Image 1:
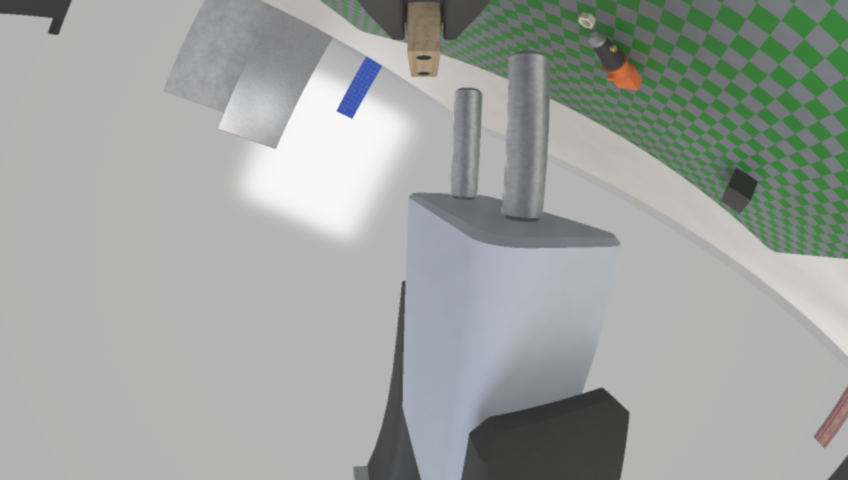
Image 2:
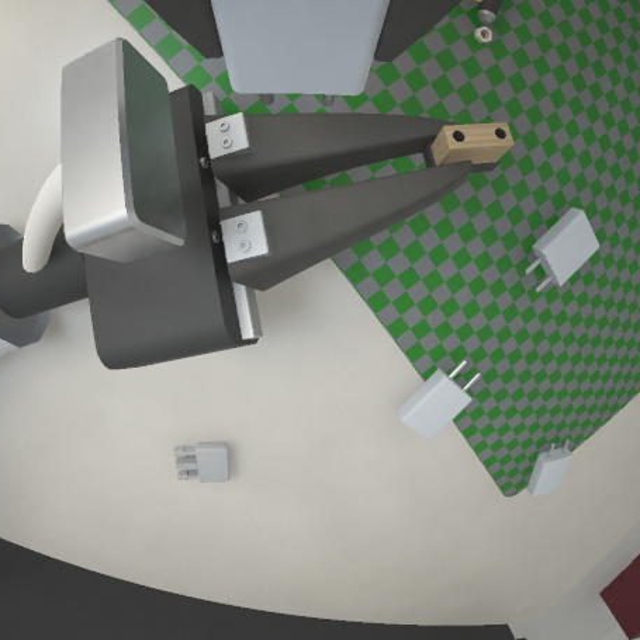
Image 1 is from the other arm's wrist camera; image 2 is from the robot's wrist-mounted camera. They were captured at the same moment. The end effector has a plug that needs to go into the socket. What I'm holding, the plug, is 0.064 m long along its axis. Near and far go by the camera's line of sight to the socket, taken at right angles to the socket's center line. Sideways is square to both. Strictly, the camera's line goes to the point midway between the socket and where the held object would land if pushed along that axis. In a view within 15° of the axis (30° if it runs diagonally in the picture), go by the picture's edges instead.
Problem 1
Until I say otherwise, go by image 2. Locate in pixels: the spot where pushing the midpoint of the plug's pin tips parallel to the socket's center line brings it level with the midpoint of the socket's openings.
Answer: (297,134)

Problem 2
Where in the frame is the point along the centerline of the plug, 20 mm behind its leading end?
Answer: (298,67)

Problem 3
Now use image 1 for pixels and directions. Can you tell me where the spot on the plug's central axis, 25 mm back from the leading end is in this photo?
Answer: (481,262)

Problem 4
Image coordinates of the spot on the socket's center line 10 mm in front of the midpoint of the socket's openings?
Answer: (423,93)

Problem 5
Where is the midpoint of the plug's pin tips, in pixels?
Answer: (493,75)

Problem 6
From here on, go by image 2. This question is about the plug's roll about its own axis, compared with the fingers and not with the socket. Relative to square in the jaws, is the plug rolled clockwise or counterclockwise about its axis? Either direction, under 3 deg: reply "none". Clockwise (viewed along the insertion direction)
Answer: none

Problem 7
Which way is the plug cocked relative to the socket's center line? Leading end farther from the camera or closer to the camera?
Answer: farther

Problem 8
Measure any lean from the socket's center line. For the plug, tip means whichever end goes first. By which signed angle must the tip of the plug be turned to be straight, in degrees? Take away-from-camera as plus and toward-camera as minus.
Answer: -2.1°

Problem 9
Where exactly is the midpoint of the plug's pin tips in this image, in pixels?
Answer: (297,100)

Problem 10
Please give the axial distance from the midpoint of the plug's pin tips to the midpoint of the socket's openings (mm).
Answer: 23.7

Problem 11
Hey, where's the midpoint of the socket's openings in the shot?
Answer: (480,134)

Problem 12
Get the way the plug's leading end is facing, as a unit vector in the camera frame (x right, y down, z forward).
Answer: [0.00, 0.00, 1.00]

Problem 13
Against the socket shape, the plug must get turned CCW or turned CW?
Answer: CCW

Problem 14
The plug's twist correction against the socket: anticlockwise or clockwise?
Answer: The twist correction is anticlockwise.

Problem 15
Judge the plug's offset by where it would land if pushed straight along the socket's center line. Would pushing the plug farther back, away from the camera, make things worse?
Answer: No

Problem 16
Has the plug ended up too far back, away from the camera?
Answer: No

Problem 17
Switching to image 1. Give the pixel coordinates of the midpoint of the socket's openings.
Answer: (423,66)

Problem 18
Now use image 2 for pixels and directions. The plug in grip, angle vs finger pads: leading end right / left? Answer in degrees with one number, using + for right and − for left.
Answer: -0.2

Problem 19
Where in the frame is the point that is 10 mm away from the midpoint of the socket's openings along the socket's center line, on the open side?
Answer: (489,123)
